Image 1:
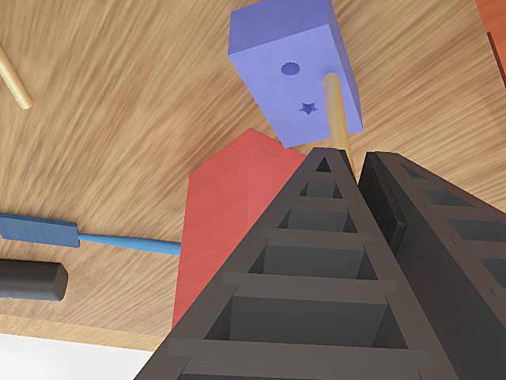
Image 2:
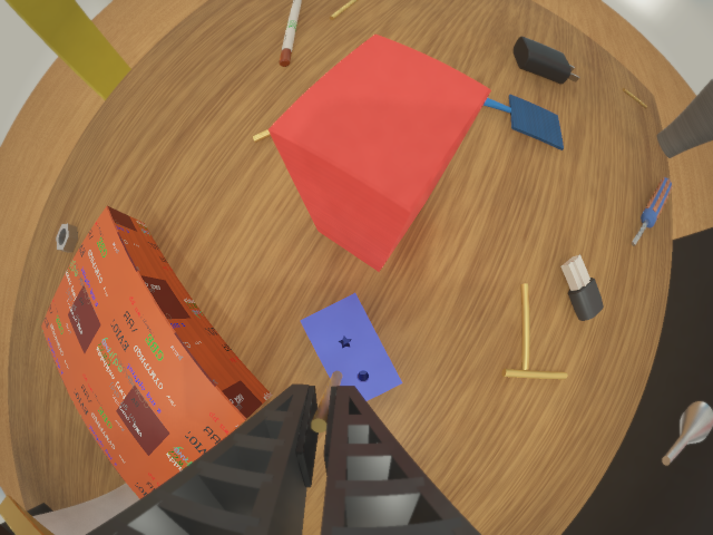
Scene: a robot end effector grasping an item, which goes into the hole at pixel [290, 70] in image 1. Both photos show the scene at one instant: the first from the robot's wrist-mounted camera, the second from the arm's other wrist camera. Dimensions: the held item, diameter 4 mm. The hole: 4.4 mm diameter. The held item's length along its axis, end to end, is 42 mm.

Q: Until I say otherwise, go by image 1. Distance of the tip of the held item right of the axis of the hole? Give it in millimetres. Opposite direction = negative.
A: 9.6
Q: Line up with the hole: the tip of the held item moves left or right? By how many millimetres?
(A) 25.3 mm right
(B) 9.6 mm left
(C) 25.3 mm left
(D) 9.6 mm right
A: B
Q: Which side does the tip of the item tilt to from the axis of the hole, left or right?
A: left
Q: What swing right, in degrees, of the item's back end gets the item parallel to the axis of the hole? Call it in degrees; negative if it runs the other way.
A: -3
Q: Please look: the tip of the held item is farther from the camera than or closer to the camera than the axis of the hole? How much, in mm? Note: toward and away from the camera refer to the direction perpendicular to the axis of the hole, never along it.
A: farther, 2.7 mm
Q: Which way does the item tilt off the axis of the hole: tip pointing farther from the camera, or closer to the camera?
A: farther
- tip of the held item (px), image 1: (330, 79)
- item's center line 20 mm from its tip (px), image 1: (340, 142)
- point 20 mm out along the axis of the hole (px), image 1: (291, 136)
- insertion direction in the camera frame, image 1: [0.03, -0.87, 0.49]
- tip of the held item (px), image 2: (337, 375)
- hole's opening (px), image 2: (363, 376)
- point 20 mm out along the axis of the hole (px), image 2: (364, 390)
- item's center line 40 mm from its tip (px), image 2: (320, 421)
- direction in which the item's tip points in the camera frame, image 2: [0.04, 0.08, 1.00]
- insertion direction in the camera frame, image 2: [0.01, 0.15, 0.99]
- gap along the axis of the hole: 1.5 mm
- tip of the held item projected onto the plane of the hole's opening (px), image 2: (337, 374)
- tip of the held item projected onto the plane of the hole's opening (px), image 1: (330, 74)
